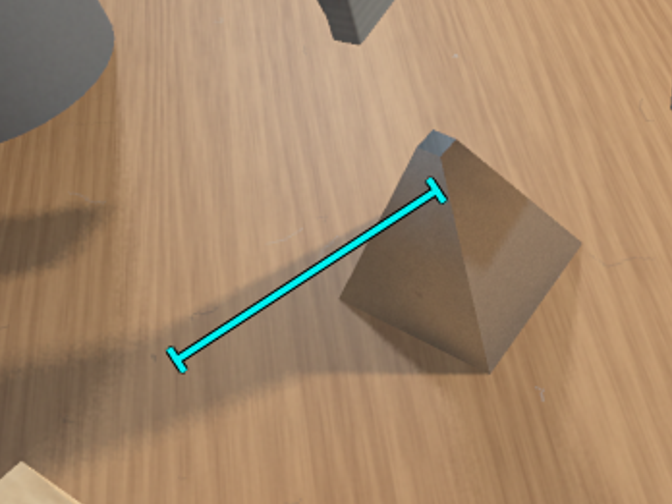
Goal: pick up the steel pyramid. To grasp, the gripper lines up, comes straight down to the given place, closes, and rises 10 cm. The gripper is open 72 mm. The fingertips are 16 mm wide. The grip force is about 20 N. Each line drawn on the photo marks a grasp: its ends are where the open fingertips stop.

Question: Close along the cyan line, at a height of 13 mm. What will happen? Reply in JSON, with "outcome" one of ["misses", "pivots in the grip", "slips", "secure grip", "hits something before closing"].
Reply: {"outcome": "hits something before closing"}
